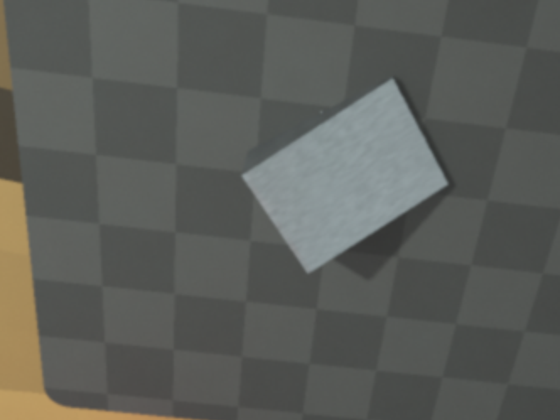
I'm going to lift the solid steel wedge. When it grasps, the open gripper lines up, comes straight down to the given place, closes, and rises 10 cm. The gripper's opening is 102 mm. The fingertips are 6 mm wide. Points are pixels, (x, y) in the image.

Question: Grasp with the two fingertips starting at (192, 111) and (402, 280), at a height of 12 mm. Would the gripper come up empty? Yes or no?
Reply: No
